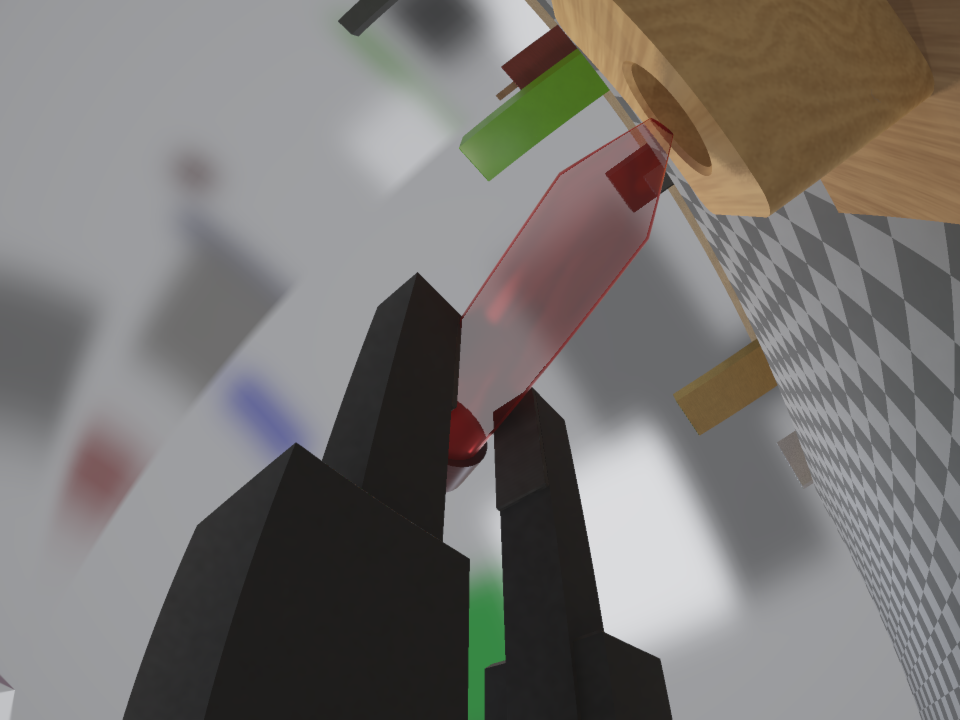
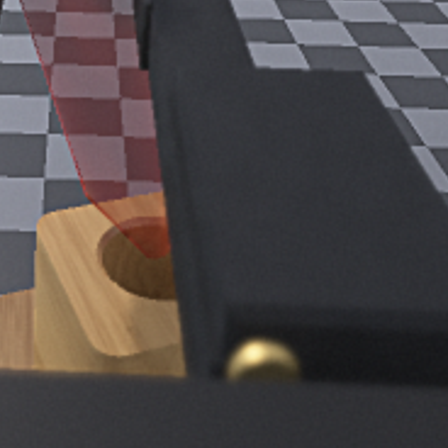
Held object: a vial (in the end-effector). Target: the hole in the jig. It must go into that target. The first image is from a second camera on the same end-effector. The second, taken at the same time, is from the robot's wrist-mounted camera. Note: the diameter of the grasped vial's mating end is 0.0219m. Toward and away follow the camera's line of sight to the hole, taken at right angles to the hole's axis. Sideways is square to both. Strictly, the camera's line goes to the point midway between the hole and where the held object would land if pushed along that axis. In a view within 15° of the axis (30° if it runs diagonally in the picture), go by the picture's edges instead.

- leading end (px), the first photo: (661, 126)
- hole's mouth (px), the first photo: (666, 118)
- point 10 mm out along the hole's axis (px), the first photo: (627, 146)
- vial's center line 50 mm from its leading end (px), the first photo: (520, 320)
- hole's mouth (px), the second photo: (159, 255)
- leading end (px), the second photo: (157, 250)
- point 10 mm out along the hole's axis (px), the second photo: (161, 216)
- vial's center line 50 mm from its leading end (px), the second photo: (93, 49)
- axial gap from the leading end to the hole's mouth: 1.9 mm
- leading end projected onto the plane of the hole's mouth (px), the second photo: (156, 257)
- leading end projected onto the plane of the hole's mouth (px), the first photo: (669, 121)
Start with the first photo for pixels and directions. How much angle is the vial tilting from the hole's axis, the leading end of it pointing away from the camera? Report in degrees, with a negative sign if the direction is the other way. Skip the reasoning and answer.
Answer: -4.1
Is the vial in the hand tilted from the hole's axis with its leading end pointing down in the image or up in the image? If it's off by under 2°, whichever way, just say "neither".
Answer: up
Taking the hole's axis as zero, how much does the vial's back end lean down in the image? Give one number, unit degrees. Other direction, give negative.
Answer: 17.7
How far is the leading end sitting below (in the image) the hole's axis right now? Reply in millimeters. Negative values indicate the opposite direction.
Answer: 0.7
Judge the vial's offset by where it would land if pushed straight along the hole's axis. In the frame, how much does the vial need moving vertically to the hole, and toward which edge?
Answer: 0.7 mm, toward the top edge
